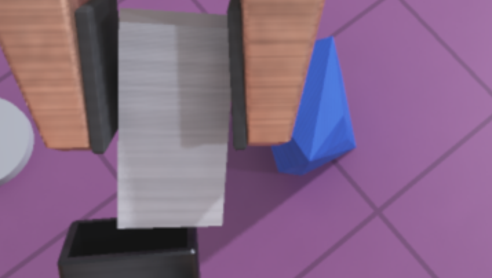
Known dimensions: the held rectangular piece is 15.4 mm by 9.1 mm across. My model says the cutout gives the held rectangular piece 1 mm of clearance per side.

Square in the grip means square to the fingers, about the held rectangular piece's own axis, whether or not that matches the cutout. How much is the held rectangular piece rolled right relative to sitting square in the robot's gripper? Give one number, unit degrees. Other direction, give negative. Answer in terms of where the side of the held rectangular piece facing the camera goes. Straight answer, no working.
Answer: +9.7

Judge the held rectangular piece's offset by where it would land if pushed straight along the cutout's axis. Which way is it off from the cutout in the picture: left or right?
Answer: Right

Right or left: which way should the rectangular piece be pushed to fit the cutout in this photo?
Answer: It should be pushed to the left.

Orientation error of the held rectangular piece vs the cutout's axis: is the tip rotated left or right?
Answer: Left

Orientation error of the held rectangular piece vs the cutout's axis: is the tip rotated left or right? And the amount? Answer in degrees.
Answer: Left, 6.0°
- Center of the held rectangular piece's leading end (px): (169, 212)
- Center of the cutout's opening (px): (131, 234)
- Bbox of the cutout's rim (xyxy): [67, 214, 187, 257]
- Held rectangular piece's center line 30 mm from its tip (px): (176, 24)
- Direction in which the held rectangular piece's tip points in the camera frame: [-0.12, 0.93, 0.36]
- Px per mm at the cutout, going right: 6.6
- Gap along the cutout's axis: 3.7 mm
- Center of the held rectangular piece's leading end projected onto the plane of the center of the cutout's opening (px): (171, 233)
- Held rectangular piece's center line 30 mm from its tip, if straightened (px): (153, 23)
